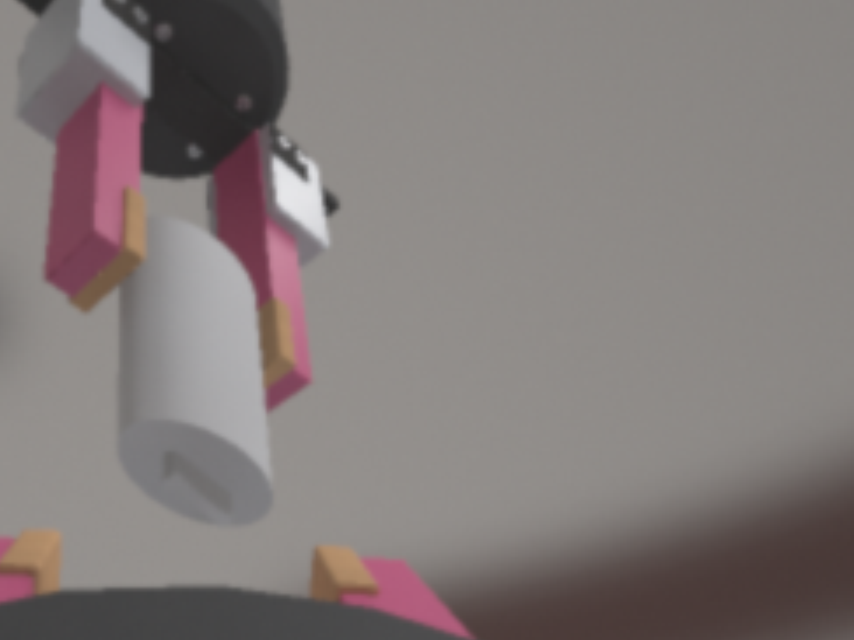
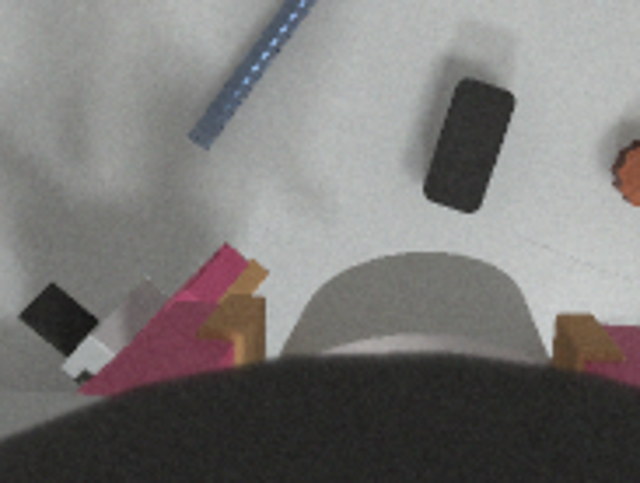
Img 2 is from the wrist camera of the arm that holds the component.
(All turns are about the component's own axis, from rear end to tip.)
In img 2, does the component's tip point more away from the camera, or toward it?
Away
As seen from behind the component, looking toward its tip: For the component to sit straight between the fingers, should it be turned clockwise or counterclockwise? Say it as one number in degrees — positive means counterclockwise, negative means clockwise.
-10
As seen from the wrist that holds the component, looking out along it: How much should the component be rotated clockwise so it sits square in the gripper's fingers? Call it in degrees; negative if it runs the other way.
+10
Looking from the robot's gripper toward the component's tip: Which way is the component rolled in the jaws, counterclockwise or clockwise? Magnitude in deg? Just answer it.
Counterclockwise, 10 degrees
